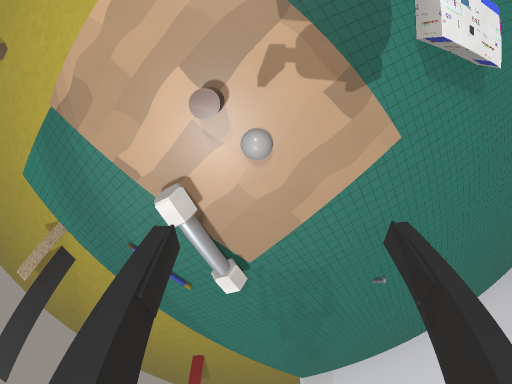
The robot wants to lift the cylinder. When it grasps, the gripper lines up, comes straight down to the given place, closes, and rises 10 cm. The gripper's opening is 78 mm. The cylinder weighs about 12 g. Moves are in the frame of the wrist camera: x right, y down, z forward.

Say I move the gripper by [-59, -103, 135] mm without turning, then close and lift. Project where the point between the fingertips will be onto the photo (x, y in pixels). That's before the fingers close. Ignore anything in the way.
[207, 104]

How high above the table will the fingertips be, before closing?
10 mm

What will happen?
It's held firmly, and lifts cleanly.

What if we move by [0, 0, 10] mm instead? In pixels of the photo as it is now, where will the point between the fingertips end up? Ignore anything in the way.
[284, 232]

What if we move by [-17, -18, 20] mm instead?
[241, 185]

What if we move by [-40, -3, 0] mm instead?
[173, 227]

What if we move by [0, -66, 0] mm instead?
[284, 59]
